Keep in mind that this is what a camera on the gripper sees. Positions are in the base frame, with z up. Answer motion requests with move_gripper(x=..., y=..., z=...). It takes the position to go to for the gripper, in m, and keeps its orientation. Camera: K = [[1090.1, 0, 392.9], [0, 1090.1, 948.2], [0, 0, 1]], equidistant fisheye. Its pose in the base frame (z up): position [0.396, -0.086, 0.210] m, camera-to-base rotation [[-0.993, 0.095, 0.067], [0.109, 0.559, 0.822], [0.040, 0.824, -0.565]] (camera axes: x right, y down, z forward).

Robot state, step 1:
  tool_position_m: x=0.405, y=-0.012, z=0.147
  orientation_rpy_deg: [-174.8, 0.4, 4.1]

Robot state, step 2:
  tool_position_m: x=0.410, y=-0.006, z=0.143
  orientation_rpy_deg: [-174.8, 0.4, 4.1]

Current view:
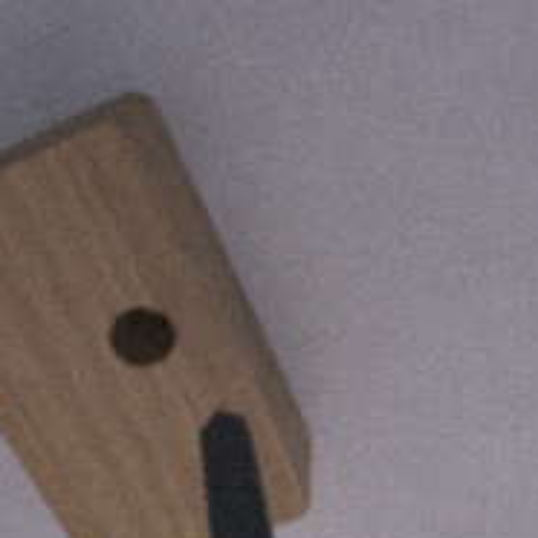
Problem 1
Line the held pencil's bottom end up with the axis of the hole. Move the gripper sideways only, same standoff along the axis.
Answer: move_gripper(x=0.422, y=-0.020, z=0.143)
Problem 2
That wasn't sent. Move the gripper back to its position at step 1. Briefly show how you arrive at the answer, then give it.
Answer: Now at x=0.410, y=-0.006, z=0.143
Move by x=-0.005, y=-0.006, z=0.004
x: 0.410 - 0.005 = 0.405
y: -0.006 - 0.006 = -0.012
z: 0.143 + 0.004 = 0.147
Final answer: move_gripper(x=0.405, y=-0.012, z=0.147)
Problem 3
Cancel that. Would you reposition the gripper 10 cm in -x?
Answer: move_gripper(x=0.310, y=-0.006, z=0.143)
